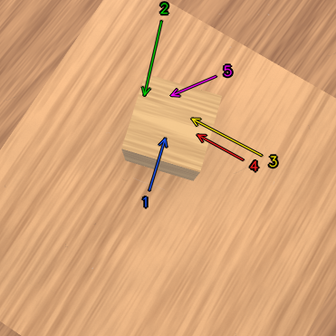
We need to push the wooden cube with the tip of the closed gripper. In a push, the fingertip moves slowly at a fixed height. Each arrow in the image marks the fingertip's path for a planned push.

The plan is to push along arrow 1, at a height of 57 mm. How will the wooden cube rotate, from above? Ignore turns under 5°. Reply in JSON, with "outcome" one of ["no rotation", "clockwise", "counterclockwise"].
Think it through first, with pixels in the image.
The push goes from [149, 190] to [165, 138].
In the image, it goes mostly up.
The center of mass is at [170, 130]. Projected to the push's height, it's at [171, 123].
The push's line passes through the center of mass.
Pushing up, through the center of mass, slides it with almost no turn.
Answer: {"outcome": "no rotation"}
